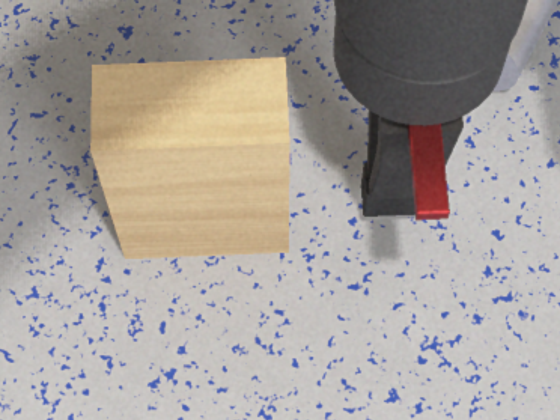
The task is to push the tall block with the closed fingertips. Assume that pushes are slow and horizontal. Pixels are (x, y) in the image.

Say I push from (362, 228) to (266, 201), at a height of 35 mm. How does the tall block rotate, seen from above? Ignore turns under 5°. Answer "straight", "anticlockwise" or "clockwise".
straight
